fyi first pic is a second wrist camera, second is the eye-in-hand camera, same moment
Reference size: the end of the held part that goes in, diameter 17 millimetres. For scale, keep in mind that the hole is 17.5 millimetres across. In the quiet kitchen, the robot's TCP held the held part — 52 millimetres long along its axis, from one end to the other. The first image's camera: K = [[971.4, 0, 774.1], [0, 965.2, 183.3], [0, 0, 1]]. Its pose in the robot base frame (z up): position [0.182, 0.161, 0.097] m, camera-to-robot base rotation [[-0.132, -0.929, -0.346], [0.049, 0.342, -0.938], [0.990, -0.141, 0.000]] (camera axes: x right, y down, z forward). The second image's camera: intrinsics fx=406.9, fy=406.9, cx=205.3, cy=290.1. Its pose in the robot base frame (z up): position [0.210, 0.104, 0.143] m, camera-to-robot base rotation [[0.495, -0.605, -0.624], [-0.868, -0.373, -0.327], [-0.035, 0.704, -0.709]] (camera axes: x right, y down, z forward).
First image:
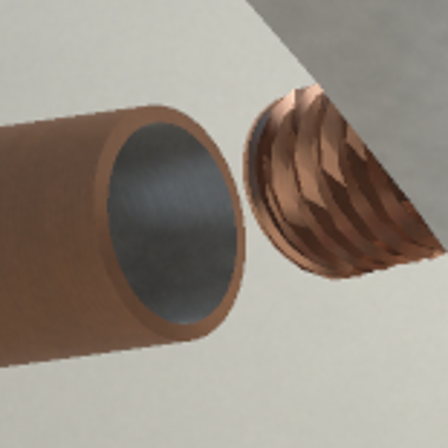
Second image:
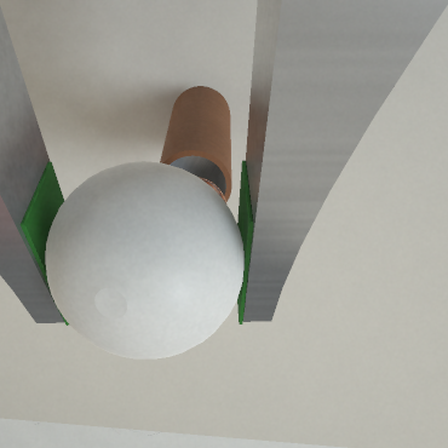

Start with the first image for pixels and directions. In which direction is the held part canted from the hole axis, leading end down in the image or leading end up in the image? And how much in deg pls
7 degrees down
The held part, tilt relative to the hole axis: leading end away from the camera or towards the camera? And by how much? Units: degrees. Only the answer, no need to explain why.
21 degrees away
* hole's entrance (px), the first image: (178, 222)
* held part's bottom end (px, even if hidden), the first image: (323, 186)
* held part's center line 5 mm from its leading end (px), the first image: (368, 172)
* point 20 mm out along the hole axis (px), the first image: (410, 189)
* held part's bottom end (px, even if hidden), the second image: (194, 210)
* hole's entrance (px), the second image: (193, 186)
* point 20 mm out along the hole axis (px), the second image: (188, 231)
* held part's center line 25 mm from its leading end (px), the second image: (167, 241)
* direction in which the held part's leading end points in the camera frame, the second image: [0.19, -0.41, 0.89]
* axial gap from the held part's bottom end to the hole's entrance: 13 mm
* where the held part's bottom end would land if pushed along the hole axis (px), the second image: (197, 183)
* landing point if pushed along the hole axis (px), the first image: (176, 207)
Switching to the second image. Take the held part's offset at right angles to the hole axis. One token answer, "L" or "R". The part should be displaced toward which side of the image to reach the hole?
L
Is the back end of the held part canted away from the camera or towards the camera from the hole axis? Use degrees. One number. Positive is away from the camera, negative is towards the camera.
-19
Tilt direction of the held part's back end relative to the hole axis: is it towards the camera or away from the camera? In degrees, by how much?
19 degrees towards
